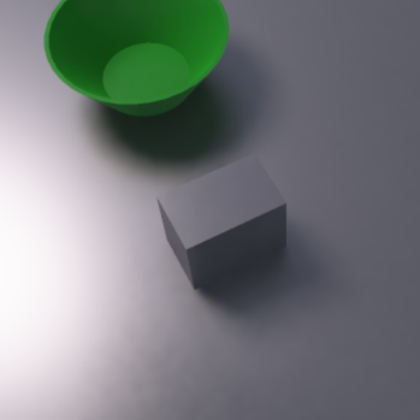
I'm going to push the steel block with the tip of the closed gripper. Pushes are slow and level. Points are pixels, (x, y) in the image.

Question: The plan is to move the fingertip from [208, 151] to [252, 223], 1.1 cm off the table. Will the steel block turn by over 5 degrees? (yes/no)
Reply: yes
